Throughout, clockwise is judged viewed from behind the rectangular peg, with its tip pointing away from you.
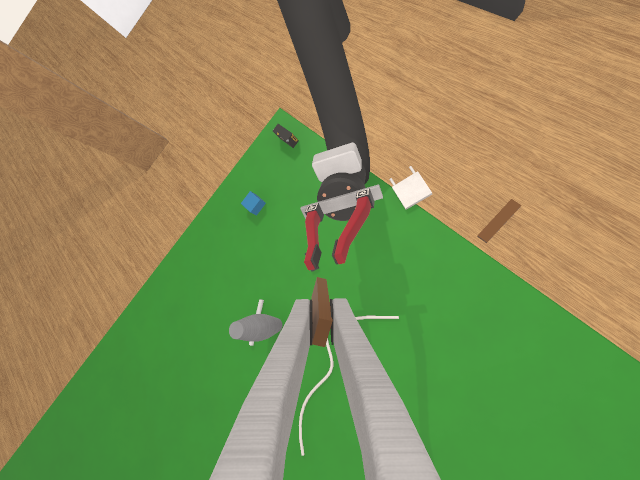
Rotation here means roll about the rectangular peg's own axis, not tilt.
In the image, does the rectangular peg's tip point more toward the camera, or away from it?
away
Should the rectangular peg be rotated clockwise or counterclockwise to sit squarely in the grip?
counterclockwise
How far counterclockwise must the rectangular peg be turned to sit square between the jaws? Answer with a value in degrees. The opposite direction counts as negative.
15.4
